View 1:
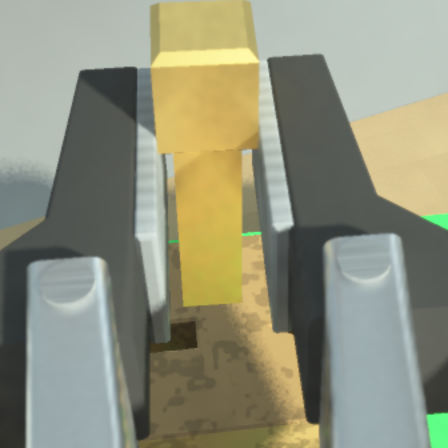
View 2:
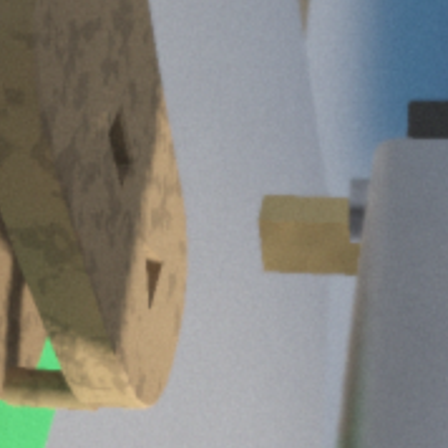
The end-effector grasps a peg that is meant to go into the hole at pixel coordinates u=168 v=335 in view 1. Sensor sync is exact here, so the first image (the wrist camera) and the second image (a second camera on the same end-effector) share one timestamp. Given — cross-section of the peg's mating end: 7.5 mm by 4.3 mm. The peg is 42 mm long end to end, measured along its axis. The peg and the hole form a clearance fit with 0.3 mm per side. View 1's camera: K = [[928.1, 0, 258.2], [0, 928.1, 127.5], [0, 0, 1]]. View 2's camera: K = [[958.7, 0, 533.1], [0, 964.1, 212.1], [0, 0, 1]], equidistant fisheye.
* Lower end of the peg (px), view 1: [211, 291]
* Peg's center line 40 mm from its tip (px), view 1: [203, 43]
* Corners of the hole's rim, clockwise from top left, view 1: [140, 325], [195, 319], [197, 346], [141, 352]
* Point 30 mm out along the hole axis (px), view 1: [149, 191]
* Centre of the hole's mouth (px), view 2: [122, 150]
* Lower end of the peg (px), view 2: [263, 233]
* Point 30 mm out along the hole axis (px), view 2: [386, 153]
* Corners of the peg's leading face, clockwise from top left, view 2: [263, 194], [268, 245], [263, 272], [258, 220]
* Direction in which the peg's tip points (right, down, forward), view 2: [-0.99, -0.04, -0.13]
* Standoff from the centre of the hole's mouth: 16.6 mm
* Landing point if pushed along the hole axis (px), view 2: [120, 230]
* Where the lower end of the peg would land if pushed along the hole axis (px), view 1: [217, 364]
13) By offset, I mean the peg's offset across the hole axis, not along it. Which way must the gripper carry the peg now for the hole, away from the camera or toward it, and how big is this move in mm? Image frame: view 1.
Away from the camera, 6.1 mm.
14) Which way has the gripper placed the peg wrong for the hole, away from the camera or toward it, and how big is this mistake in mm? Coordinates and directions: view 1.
Toward the camera, 6.1 mm.
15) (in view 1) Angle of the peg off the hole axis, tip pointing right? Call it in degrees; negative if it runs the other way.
-2
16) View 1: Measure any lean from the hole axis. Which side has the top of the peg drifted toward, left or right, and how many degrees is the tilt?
Right, 2°
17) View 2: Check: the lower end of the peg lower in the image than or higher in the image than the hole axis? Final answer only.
Lower
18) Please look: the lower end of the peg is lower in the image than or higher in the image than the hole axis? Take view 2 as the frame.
Lower
